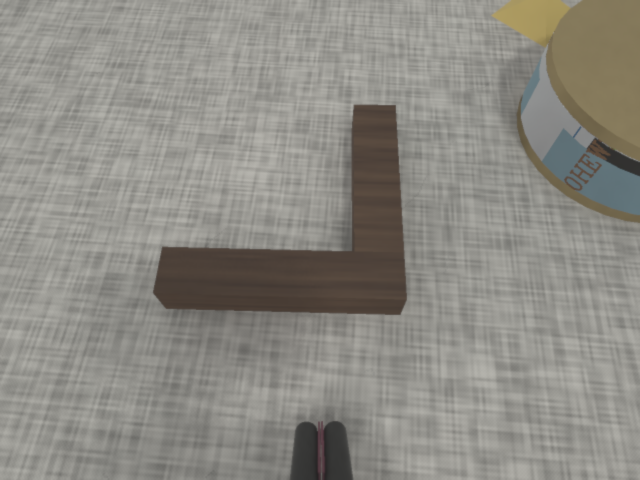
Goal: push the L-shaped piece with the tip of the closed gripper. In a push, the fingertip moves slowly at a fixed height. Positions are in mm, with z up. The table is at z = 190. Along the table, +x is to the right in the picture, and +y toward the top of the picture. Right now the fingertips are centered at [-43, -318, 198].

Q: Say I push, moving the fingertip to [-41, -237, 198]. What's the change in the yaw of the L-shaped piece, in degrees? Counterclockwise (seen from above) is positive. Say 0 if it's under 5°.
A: 0

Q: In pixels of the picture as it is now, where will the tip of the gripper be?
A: [326, 199]

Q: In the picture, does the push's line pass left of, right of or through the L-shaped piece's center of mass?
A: Through it
